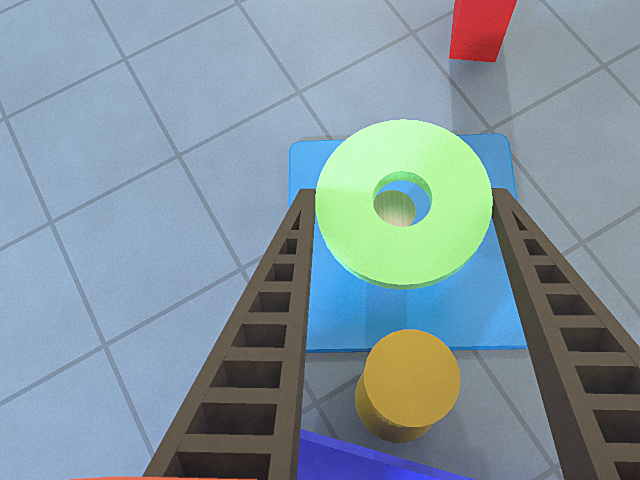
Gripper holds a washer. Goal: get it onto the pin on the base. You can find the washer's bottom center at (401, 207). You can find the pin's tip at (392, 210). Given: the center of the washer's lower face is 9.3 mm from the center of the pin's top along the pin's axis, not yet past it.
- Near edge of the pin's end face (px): (389, 231)
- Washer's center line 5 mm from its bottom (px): (402, 200)
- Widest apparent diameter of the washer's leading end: 170 px
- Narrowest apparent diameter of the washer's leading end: 158 px
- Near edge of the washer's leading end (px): (388, 288)
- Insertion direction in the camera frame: [0.06, 0.35, 0.94]
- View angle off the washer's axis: 20°
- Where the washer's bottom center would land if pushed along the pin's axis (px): (399, 219)
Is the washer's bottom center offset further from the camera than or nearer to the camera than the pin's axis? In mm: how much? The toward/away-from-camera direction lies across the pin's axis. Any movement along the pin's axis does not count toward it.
Nearer, 2 mm
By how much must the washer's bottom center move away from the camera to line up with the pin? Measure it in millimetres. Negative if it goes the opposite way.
2
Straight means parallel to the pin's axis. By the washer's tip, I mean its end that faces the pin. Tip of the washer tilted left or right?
Right
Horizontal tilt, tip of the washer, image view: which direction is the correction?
Left
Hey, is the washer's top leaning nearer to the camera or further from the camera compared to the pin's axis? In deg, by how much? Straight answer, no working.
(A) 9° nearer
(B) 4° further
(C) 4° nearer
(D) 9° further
C
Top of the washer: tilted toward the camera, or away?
Toward
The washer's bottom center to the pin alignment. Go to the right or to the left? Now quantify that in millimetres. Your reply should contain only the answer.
Left, 2 mm
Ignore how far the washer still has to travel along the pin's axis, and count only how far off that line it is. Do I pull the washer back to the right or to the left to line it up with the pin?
left
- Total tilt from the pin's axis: 5°
